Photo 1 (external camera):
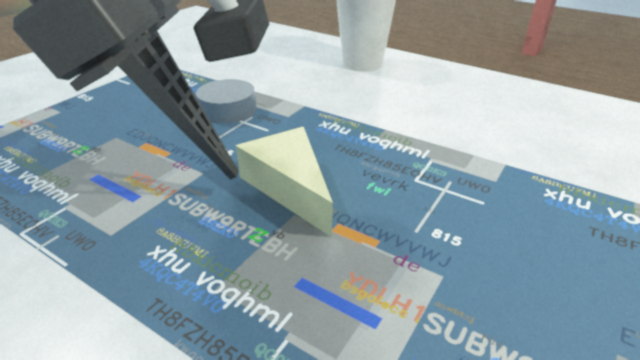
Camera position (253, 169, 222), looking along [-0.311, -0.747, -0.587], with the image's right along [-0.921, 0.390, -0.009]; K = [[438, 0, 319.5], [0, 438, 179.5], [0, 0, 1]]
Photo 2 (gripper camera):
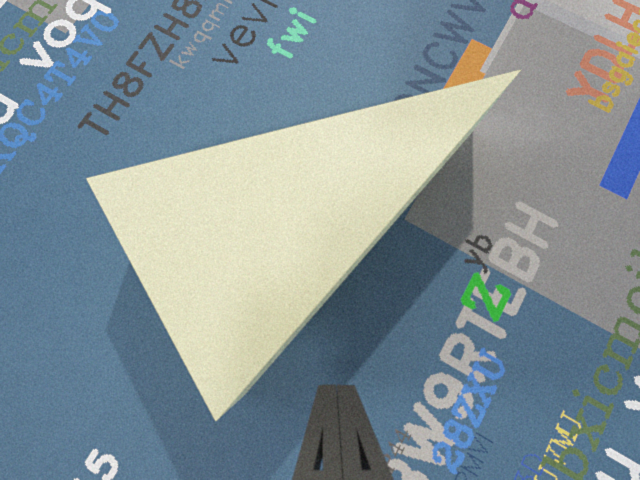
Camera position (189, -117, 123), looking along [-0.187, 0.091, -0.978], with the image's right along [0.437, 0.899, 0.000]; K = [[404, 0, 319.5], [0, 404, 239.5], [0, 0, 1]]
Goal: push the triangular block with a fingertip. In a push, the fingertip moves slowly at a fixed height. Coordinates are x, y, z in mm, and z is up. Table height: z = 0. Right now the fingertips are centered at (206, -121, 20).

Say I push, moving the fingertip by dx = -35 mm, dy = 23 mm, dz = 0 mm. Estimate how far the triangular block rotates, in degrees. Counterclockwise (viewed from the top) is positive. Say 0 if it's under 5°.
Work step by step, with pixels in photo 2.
The push goes from (336, 396) to (355, 226).
In photo 2, it goes mostly up.
The center of mass is at (287, 228). Projected to the push's height, it's at (286, 224).
The push's line passes right of the center of mass.
Pushing up, right of the center of mass, turns it counterclockwise.
Answer: 15
